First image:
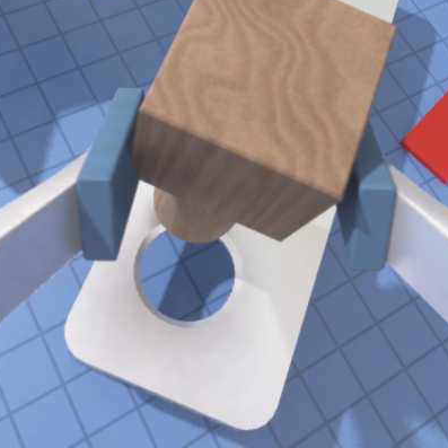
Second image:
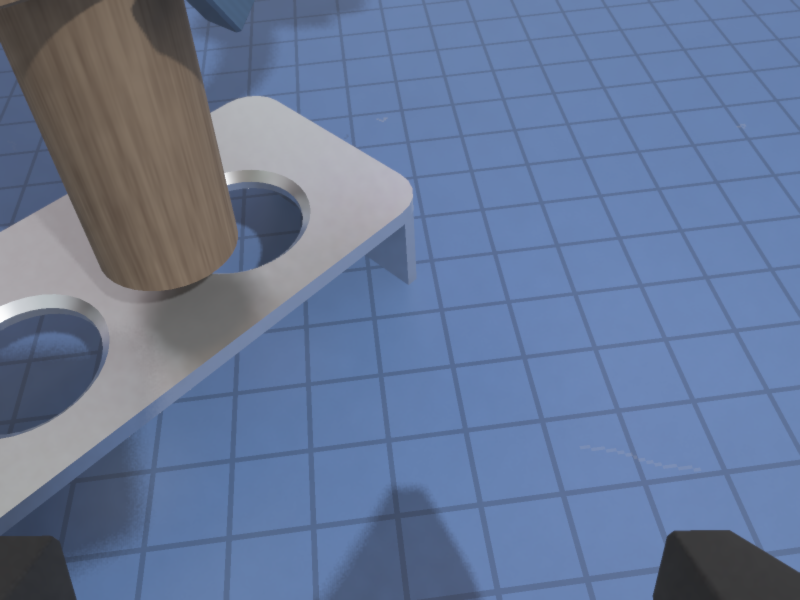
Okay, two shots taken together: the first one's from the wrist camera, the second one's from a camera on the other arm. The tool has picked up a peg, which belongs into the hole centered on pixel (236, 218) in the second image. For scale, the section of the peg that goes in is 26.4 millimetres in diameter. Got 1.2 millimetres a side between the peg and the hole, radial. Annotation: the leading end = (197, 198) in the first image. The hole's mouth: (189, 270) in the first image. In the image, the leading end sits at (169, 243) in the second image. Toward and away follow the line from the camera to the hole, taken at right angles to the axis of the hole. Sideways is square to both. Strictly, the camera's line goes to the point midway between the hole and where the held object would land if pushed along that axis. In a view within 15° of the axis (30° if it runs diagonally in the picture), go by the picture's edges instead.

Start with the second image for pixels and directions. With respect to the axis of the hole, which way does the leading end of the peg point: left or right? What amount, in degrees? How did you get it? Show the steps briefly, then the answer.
Leading end at (169, 243)
30 mm back along its center line: (122, 102)
If it were straight, that would be at (110, 111)
The difference has a component of 14.3 px right
At about 6.5 px/mm, that's 14.3 / 6.5 = 2.2 mm
Its top leans asin(2.2 / 30) = 4° that way, so its leading end points left
Final answer: Left, 4 degrees
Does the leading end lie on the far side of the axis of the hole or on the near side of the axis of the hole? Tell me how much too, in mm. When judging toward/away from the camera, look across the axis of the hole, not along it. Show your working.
The second image: leading end at (169, 243), hole at (236, 218)
The first image: leading end at (197, 198), hole at (189, 270)
Let g be the gap along the axis, d the offset away from the second image's camera, and s the offset to the right in the second image
s ≈ -14.4 mm
In the second image it looks -1.0 mm out along the axis: 0.75 g + 0.66 d + 0.04 s = -1.0
In the first image it looks -8.5 mm across the axis (right is positive): 0.97 d - 0.24 s = -8.5
Solving: g = 10.3 mm, d = -12.3 mm
Final answer: Near side, 12.3 mm
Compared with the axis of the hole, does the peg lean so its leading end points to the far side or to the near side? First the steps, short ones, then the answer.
If it were straight, the peg would be seen about 48° from end-on
It's seen about 52° from end-on
Its top leans 52 - 48 = 4° to the far side, so its leading end points to the near side
Final answer: Near side
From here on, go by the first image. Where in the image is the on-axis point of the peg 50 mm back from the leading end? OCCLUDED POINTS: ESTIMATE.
(229, 145)
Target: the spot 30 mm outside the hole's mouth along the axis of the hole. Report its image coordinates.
(205, 242)
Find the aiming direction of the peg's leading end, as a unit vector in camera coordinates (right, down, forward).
[-0.18, 0.37, 0.91]
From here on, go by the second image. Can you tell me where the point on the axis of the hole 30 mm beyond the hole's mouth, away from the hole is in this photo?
(198, 101)
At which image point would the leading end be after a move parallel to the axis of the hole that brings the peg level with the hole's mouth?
(184, 277)
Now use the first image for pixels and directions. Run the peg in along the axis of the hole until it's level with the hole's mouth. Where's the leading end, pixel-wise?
(192, 209)
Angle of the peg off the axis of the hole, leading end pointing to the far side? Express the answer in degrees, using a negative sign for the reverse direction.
5
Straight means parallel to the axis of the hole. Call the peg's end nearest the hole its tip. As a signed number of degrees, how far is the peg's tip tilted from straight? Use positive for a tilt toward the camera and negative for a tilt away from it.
-5°
